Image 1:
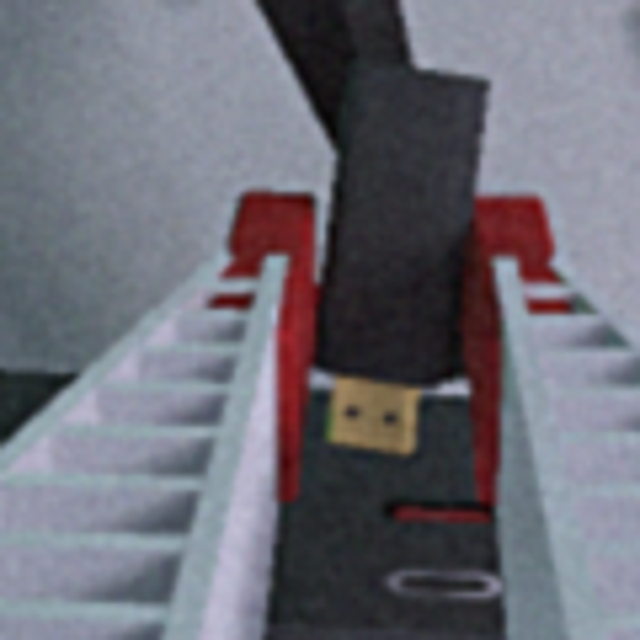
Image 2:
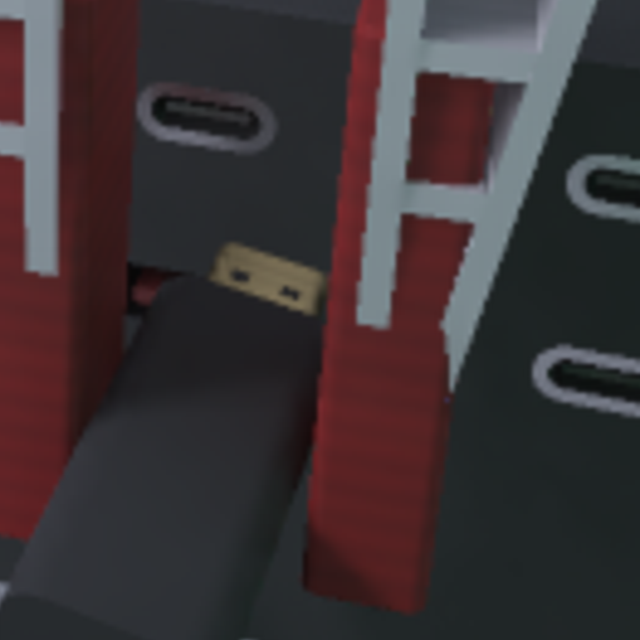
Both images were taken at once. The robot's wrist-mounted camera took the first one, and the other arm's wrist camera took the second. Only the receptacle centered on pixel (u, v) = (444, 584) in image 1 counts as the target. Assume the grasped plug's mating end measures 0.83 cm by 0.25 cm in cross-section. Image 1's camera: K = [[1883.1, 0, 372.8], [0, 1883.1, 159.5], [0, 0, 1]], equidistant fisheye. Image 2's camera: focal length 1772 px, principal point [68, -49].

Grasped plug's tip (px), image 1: [368, 445]
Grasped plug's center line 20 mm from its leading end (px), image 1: [396, 239]
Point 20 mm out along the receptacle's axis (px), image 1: [456, 387]
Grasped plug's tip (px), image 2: [274, 268]
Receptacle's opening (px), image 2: [205, 117]
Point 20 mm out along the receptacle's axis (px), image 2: [144, 256]
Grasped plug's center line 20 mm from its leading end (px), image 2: [189, 465]
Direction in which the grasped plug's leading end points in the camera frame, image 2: [0.36, -0.47, 0.81]
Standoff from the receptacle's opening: 12.0 mm
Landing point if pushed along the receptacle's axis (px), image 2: [301, 184]
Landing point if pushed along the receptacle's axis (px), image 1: [363, 560]

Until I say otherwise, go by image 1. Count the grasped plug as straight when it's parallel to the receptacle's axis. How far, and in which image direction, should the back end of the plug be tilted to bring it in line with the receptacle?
5° to the left

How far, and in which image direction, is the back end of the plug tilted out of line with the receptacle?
5° to the right

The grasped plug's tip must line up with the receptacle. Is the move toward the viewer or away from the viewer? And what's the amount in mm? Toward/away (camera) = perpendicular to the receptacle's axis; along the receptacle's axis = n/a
4.4 mm toward

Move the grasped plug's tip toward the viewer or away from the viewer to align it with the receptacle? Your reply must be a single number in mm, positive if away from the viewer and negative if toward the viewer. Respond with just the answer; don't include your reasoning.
-4.4

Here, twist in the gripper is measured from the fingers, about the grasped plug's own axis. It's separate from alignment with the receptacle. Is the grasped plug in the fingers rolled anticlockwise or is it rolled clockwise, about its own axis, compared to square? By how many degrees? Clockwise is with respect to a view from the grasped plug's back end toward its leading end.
7° clockwise

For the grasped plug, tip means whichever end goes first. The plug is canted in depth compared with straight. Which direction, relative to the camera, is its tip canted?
Toward the camera

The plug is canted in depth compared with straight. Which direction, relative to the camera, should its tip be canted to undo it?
Away from the camera

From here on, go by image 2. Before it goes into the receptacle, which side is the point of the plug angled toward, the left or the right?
It's angled toward the right.

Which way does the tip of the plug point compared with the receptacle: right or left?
Right

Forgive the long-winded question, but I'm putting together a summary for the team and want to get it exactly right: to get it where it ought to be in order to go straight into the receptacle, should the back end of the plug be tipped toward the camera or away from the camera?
Toward
